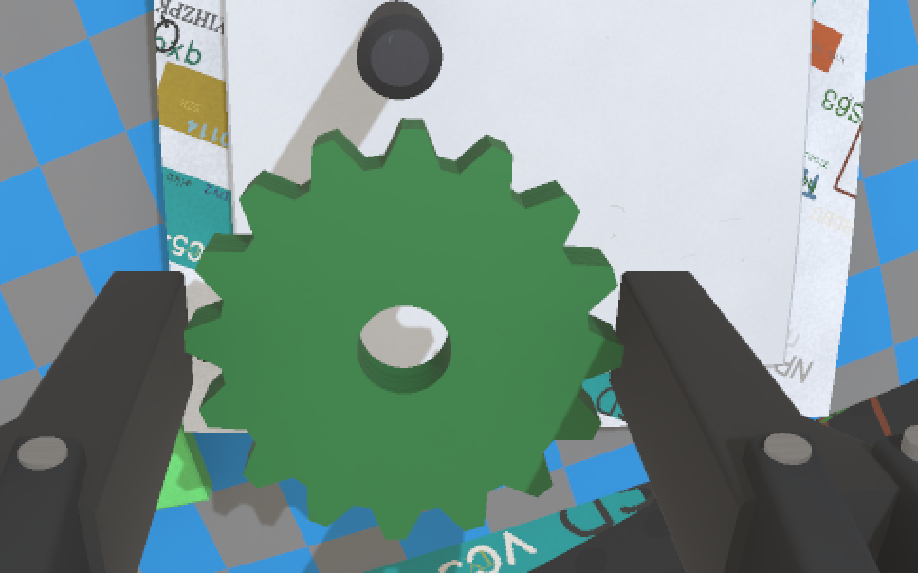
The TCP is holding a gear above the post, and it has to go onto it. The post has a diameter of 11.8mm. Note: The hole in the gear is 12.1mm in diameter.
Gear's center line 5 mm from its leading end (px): (404, 339)

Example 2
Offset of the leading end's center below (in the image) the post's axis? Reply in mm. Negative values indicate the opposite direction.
35.7
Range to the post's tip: 13.8 cm
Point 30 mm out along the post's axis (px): (402, 83)

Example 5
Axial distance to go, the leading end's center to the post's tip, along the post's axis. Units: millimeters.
Hard to tell when looking along the axis: probably 0 to 13 mm. A side view would help.
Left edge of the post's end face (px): (370, 58)
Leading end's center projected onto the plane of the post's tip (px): (403, 309)
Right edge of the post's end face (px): (428, 58)
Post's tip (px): (399, 58)
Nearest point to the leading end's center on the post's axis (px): (400, 63)

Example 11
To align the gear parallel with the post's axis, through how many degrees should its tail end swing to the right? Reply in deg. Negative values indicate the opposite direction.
0
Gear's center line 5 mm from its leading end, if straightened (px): (404, 339)
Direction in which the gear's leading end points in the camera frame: [0.02, -0.29, 0.96]
